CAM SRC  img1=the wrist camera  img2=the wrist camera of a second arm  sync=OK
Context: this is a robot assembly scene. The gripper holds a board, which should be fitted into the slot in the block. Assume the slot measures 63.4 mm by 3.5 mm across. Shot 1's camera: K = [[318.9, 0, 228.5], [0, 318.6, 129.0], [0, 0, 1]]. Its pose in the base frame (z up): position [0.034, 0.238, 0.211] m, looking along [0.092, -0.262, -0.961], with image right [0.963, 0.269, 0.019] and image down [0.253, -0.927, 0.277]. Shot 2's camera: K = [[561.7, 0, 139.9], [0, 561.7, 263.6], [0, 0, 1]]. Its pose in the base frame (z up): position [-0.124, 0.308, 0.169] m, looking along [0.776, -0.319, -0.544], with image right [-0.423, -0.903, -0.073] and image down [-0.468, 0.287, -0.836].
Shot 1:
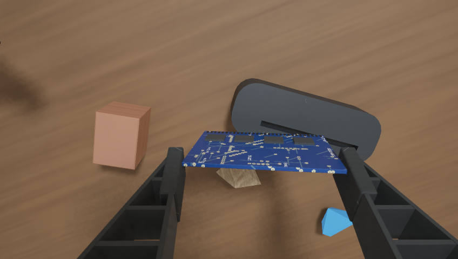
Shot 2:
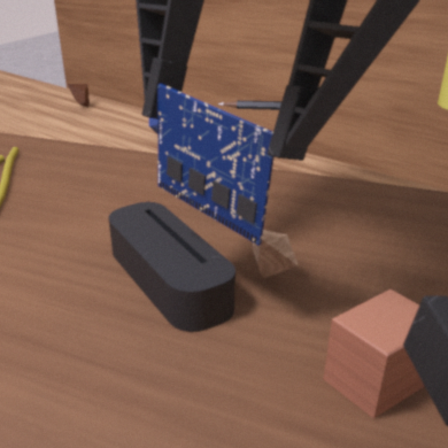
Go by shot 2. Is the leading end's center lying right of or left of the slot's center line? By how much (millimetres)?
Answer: 16 mm right

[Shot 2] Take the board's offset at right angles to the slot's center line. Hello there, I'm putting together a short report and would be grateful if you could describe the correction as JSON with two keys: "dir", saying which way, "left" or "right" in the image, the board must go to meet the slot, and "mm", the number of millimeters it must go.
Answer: {"dir": "left", "mm": 16}

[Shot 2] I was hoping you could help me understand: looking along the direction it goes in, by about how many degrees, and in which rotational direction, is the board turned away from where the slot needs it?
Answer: 15° counterclockwise

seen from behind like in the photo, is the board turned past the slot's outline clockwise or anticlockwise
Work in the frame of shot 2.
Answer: anticlockwise

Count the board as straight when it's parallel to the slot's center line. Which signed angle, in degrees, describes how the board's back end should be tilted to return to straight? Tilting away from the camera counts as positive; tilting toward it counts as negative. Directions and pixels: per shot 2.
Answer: +7°

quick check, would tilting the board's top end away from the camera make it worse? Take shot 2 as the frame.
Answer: no

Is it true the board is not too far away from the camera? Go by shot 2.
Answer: Yes

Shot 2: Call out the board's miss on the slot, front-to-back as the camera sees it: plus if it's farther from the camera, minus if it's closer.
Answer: -30 mm

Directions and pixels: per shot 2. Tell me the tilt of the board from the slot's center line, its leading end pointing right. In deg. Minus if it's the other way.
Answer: -3

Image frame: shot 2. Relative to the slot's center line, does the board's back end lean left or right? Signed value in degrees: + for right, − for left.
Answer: +3
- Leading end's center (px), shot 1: (262, 134)
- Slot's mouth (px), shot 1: (309, 136)
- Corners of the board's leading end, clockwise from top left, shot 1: (206, 130), (320, 134), (320, 137), (206, 133)
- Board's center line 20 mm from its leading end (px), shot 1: (262, 145)
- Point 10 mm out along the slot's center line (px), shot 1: (314, 141)
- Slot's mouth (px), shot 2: (173, 233)
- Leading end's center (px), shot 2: (205, 213)
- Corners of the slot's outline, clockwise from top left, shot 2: (144, 210), (149, 209), (207, 261), (201, 263)
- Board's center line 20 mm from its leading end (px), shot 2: (208, 174)
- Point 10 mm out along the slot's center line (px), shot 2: (172, 216)
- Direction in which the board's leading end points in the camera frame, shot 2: [0.02, 0.77, 0.64]
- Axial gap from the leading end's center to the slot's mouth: 27 mm
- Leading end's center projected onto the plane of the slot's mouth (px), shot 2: (206, 265)
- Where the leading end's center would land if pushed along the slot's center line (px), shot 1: (257, 121)
